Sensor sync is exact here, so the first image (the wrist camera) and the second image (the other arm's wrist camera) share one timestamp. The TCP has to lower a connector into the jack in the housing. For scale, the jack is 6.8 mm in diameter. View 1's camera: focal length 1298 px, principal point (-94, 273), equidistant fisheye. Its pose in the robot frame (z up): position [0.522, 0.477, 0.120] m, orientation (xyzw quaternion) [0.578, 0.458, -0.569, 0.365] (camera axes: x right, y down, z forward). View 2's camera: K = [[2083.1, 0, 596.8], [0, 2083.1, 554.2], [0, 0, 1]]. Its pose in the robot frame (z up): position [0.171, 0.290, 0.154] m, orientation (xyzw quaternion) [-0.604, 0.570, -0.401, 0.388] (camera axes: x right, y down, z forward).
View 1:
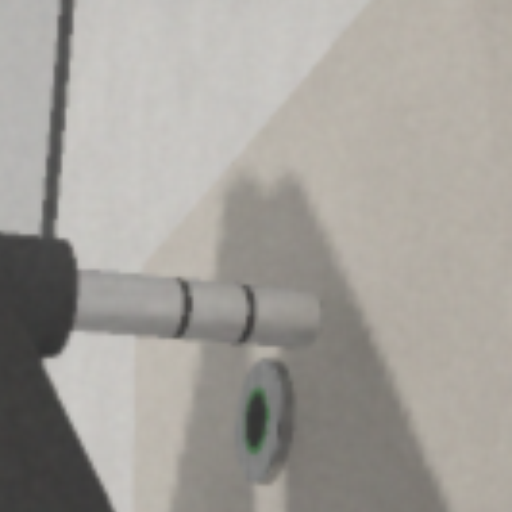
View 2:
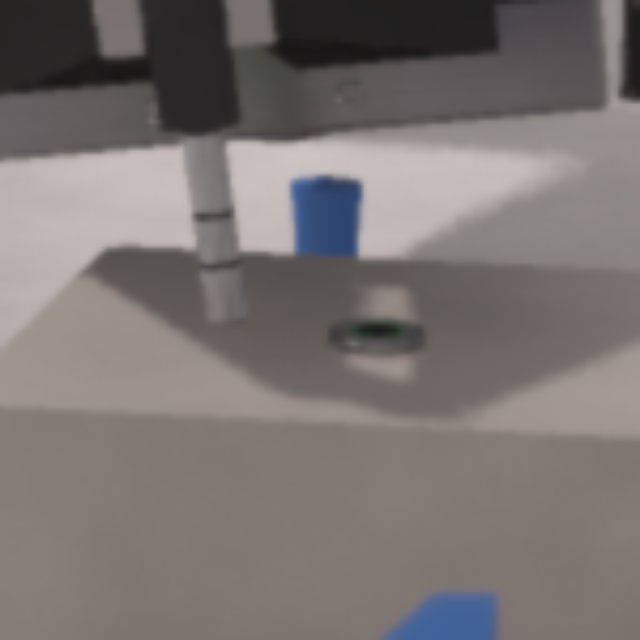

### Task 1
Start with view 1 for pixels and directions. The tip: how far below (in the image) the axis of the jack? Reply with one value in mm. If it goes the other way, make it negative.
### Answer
-12
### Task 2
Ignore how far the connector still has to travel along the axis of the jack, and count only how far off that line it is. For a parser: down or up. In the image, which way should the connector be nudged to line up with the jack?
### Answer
down
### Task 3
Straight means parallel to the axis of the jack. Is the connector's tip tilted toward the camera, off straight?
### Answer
No.
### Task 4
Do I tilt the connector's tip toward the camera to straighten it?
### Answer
Yes.
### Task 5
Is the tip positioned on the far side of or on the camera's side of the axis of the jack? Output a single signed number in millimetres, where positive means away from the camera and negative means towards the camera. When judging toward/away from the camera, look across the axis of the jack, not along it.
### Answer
-20
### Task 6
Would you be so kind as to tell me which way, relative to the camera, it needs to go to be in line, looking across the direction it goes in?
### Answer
Away from the camera
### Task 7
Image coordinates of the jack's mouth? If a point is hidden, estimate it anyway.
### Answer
(256, 420)
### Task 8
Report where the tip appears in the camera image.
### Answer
(313, 320)
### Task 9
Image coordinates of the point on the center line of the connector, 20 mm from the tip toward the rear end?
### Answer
(147, 306)
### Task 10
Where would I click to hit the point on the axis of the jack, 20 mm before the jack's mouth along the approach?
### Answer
(100, 408)
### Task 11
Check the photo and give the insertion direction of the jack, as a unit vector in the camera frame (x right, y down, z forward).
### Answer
[0.99, 0.10, 0.09]
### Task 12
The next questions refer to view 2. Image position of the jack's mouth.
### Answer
(377, 330)
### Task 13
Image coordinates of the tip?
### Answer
(229, 323)
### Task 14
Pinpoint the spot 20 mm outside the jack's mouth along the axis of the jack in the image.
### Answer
(377, 204)
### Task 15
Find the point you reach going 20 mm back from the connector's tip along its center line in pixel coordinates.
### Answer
(210, 193)
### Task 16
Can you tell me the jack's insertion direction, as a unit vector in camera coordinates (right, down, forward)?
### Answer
[-0.04, 0.93, 0.38]
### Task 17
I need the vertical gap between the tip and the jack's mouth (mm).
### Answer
2
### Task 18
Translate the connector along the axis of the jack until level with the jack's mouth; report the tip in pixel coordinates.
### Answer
(229, 334)
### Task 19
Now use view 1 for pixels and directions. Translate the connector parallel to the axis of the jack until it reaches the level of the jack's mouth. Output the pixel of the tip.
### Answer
(328, 322)
